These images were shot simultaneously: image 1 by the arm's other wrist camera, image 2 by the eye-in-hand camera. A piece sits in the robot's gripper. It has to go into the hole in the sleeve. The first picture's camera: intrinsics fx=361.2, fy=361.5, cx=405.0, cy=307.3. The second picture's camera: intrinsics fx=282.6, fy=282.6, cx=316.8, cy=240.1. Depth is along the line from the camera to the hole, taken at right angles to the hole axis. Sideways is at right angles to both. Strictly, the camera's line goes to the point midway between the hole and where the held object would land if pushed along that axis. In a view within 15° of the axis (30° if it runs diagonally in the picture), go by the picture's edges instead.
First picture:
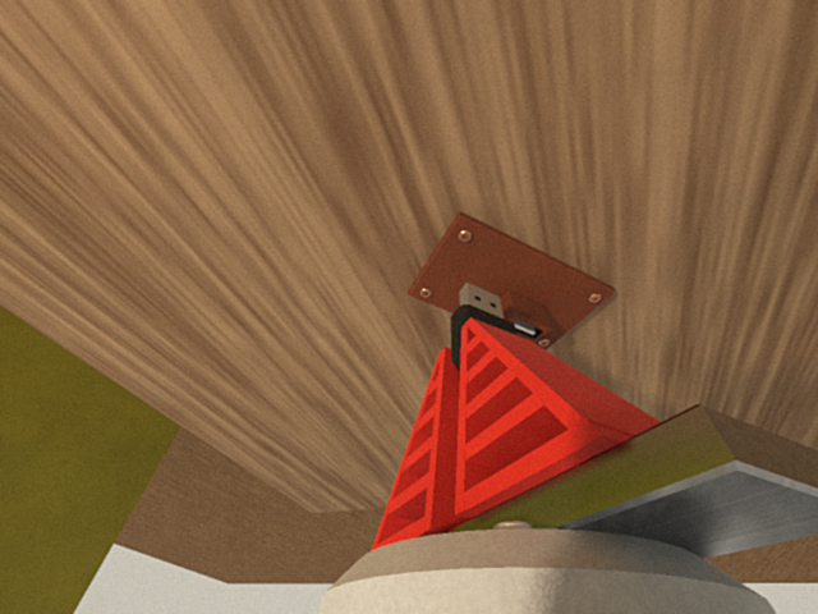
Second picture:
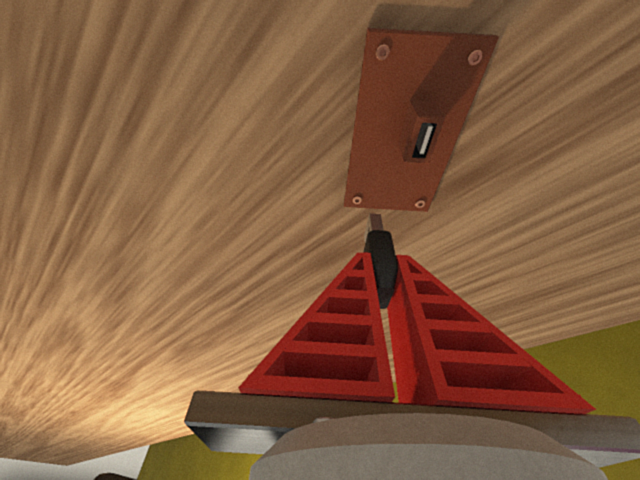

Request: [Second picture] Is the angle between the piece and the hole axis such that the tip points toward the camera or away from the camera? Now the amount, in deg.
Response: 0°
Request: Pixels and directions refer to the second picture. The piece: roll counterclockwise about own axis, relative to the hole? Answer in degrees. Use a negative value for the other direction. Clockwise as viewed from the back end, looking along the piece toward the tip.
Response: 0
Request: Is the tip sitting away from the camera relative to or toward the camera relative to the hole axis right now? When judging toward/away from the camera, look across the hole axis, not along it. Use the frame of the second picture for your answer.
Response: away
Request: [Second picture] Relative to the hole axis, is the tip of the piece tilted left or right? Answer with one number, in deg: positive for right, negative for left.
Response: 0
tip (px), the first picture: [479, 294]
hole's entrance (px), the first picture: [525, 329]
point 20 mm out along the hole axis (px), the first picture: [536, 373]
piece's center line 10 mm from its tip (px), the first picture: [482, 316]
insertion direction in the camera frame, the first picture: [0.07, -0.67, 0.73]
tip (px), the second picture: [372, 225]
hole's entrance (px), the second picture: [423, 141]
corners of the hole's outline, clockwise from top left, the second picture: [422, 122], [437, 123], [425, 158], [411, 157]
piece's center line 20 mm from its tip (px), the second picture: [377, 265]
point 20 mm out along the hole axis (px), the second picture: [439, 173]
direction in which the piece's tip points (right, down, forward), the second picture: [0.04, -0.71, 0.70]
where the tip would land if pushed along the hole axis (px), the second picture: [369, 208]
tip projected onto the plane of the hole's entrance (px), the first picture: [477, 273]
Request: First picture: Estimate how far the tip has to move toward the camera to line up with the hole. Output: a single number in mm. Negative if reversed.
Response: -29.9
